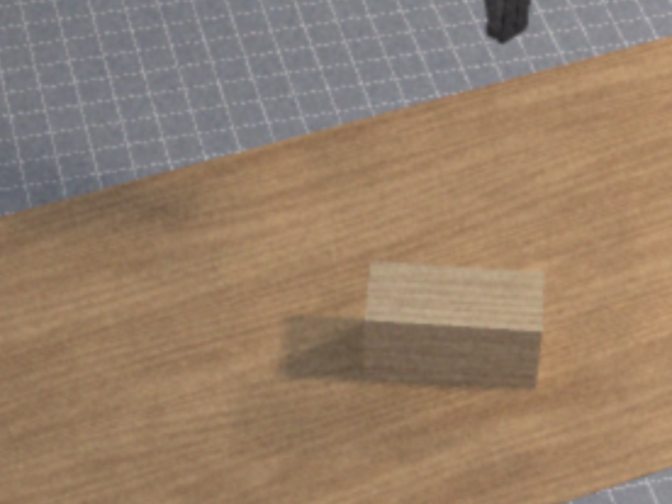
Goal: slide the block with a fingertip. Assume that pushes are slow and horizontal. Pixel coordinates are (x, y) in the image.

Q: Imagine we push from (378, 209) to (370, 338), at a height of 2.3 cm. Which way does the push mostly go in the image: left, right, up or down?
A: down

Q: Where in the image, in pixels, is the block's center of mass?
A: (453, 325)

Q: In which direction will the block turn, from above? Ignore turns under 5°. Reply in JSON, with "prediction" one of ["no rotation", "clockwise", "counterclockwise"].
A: {"prediction": "counterclockwise"}
